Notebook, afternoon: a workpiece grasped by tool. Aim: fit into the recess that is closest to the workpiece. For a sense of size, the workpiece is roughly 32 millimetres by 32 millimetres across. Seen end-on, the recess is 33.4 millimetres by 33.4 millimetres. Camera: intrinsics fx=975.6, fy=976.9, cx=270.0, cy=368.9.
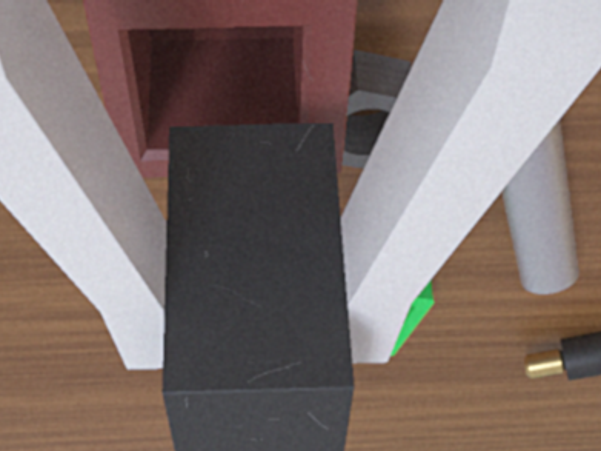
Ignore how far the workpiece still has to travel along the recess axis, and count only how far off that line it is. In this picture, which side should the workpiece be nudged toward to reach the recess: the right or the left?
It should be nudged toward the left.

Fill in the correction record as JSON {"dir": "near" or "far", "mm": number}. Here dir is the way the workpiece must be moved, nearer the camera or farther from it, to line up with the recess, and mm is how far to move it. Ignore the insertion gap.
{"dir": "near", "mm": 11.9}

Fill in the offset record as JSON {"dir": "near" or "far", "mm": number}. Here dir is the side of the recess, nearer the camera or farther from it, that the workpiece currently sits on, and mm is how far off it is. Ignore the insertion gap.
{"dir": "far", "mm": 11.9}
